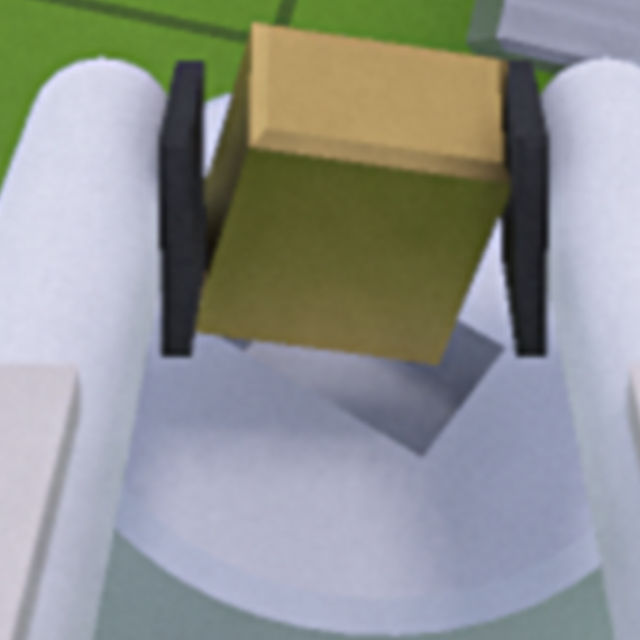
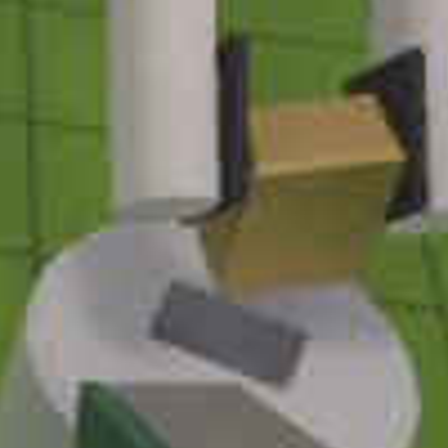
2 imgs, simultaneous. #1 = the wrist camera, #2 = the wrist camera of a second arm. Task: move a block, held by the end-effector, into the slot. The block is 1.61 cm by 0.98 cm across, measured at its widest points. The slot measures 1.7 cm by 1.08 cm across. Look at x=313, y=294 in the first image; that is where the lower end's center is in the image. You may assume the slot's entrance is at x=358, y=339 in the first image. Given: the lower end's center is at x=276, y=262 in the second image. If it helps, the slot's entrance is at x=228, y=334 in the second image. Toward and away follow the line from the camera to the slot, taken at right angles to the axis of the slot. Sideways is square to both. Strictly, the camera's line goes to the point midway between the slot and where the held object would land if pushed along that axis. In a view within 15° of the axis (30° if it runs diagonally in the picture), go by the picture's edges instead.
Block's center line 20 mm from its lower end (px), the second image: x=315, y=130
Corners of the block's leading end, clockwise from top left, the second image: x=203, y=244, x=326, y=229, x=350, y=281, x=224, y=296
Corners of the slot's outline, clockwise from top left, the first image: x=298, y=227, x=506, y=347, x=422, y=458, x=209, y=330
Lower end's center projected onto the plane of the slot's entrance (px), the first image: x=304, y=371

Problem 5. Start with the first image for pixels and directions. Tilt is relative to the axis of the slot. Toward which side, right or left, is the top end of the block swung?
right

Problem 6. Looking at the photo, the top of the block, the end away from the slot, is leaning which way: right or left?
right
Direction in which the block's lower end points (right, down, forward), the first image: [-0.22, 0.70, 0.68]

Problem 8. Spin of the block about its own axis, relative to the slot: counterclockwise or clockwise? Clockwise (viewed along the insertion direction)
Counterclockwise

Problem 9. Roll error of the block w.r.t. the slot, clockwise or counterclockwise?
Counterclockwise
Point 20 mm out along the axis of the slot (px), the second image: x=288, y=207
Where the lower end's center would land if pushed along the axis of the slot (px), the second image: x=251, y=315
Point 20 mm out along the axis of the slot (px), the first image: x=382, y=155

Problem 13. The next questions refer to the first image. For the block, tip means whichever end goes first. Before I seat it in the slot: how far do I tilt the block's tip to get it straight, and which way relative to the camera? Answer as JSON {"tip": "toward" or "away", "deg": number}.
{"tip": "away", "deg": 2}

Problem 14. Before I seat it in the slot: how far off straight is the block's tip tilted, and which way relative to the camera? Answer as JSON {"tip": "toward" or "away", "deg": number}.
{"tip": "toward", "deg": 2}
